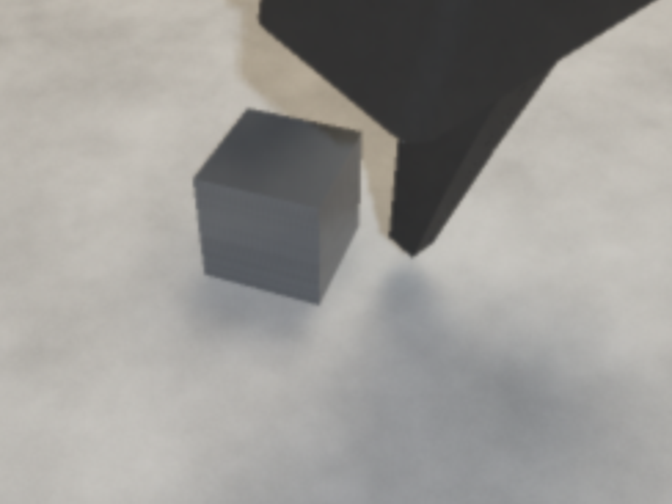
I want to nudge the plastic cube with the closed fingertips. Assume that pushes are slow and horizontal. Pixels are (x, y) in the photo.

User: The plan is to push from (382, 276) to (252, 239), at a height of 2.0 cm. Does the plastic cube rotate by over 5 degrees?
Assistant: Yes.
